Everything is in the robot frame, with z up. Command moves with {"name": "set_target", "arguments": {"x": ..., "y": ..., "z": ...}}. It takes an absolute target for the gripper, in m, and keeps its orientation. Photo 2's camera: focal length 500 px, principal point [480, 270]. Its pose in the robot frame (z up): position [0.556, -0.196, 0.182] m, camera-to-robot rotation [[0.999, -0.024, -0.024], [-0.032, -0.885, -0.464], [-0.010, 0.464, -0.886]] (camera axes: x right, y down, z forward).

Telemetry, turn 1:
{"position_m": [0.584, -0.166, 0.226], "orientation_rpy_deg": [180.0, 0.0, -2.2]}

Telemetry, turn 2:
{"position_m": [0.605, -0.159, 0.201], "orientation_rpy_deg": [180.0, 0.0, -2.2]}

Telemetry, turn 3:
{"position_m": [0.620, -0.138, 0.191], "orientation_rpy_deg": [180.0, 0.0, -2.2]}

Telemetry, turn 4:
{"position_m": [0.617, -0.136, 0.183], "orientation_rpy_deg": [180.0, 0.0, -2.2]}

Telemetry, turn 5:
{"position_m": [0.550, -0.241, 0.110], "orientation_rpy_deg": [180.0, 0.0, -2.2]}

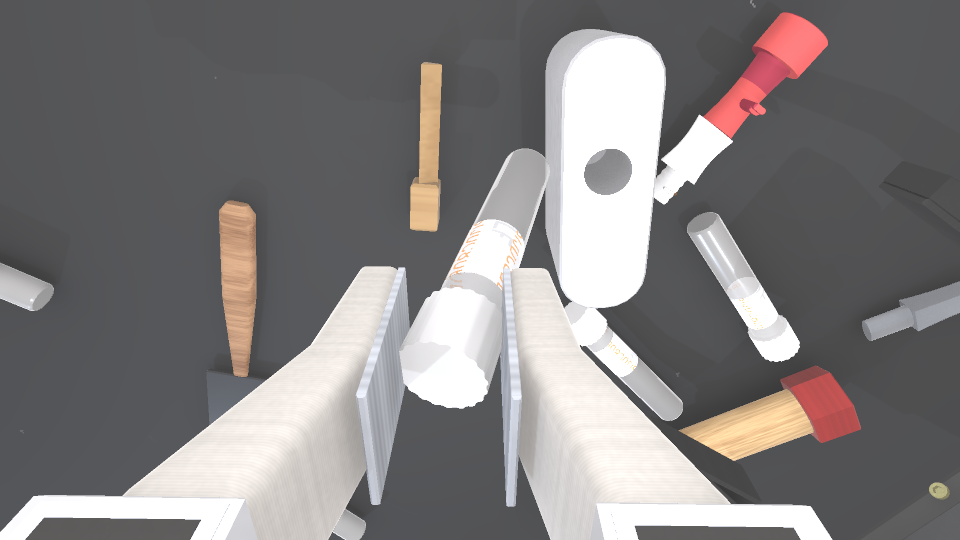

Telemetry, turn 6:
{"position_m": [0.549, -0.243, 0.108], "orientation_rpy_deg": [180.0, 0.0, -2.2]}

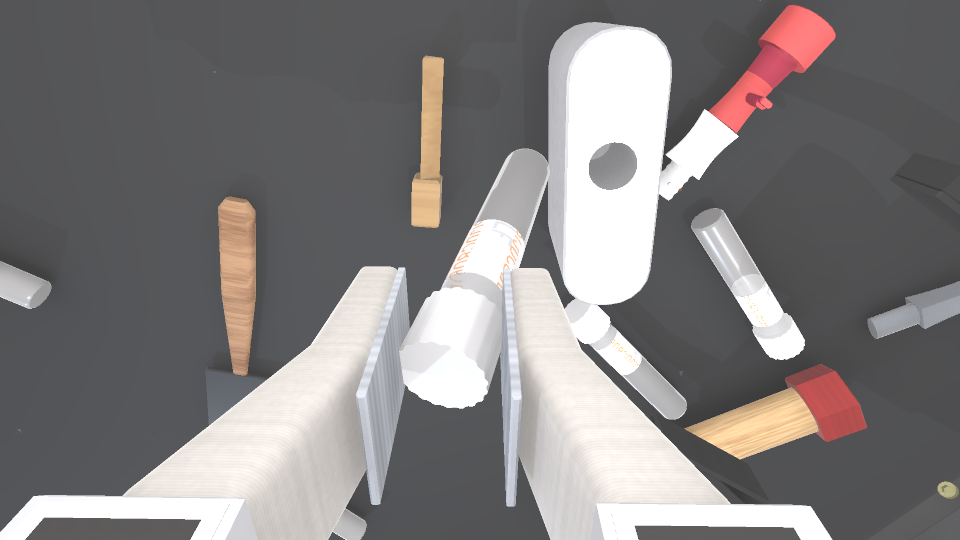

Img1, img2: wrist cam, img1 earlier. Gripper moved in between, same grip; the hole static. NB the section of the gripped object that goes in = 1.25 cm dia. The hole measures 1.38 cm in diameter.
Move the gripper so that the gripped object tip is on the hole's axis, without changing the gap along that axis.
{"name": "set_target", "arguments": {"x": 0.574, "y": -0.245, "z": 0.108}}
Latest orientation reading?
[180.0, 0.0, -2.2]
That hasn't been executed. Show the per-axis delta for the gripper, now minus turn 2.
[-0.056, -0.084, -0.093]
